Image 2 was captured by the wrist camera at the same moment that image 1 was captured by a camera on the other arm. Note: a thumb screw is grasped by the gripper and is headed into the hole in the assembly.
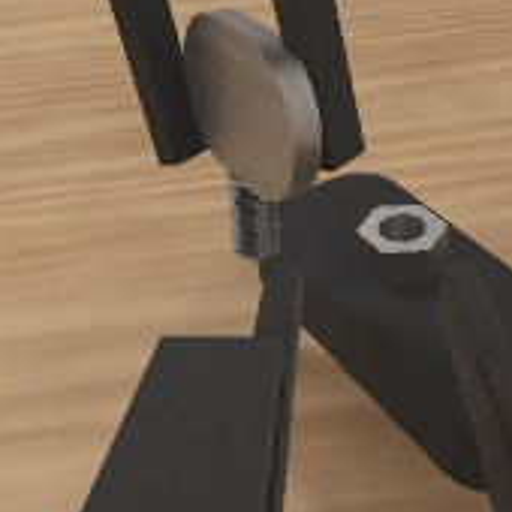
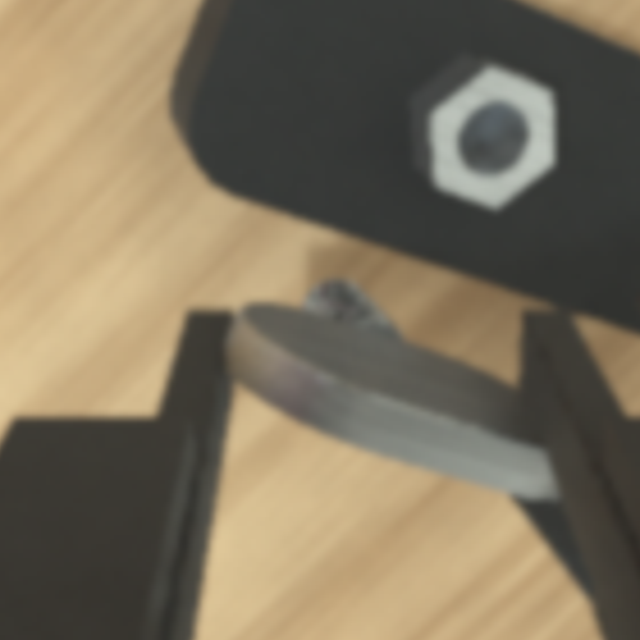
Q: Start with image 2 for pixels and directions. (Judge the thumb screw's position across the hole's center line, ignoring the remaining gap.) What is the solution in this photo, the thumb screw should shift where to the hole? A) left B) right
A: B
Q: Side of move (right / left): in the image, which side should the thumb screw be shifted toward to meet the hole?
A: Right
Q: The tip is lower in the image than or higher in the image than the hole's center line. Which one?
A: lower
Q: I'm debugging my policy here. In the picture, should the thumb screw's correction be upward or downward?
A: Upward
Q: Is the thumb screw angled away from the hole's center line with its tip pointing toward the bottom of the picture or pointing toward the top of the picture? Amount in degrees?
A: 5.2° down
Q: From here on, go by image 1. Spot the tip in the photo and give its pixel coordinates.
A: [256, 249]
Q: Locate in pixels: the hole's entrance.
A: [402, 227]
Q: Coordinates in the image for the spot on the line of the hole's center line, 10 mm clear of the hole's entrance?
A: [401, 189]
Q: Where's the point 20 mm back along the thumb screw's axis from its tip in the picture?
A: [251, 165]
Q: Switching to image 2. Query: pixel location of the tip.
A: [333, 311]
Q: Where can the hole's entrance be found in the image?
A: [493, 139]
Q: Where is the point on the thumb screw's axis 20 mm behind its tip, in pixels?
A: [375, 359]
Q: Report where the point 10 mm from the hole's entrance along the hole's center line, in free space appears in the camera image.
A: [522, 161]
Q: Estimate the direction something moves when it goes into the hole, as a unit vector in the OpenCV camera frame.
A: [-0.26, -0.42, 0.87]
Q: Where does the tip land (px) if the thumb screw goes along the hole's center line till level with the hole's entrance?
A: [332, 309]
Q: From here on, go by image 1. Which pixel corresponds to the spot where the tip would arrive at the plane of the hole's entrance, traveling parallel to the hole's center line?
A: [256, 251]
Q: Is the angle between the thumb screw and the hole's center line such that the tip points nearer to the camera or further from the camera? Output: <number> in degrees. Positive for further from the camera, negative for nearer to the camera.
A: -4.3
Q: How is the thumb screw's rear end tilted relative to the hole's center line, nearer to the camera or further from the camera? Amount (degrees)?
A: 4.3° further
